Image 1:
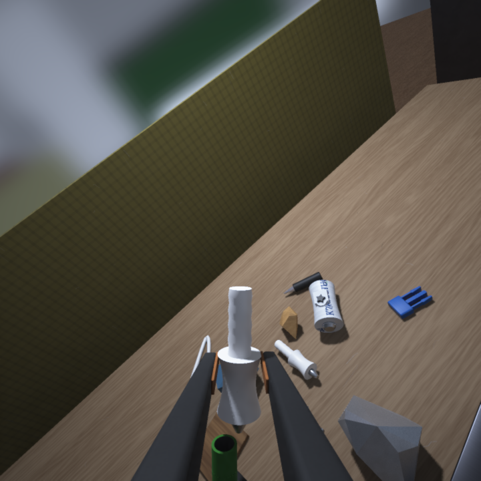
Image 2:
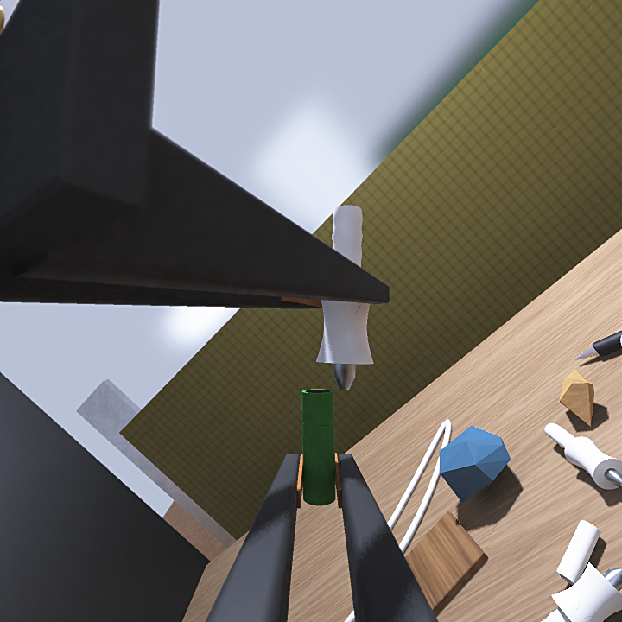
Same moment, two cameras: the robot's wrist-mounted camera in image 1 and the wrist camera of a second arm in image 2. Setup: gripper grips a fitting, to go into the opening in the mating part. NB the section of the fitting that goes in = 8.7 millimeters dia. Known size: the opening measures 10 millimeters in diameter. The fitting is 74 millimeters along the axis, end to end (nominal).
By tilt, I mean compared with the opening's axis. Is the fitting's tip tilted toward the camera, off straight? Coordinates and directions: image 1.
Yes.

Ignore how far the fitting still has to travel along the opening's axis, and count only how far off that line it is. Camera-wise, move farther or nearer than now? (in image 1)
Nearer

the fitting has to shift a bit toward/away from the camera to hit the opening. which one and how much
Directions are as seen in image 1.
toward, 7.8 mm

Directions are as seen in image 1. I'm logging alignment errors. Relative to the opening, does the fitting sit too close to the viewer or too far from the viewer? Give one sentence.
It sits too far from the viewer.

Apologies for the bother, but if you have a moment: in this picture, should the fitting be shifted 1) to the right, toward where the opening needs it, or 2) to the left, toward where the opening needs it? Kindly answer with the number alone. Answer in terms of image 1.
2
